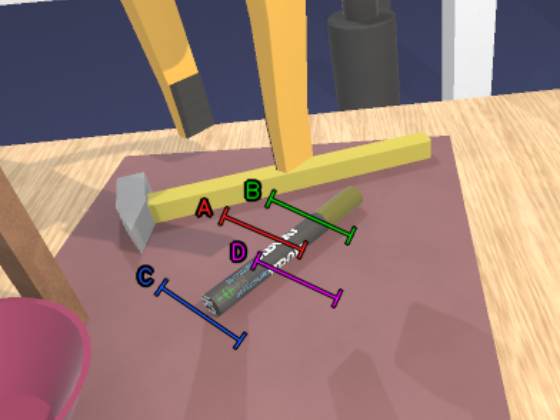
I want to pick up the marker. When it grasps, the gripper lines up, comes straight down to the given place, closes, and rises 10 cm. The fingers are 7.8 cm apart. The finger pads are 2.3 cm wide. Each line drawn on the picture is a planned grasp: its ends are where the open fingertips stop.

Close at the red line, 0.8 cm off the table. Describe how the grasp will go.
It's held firmly, and lifts cleanly.
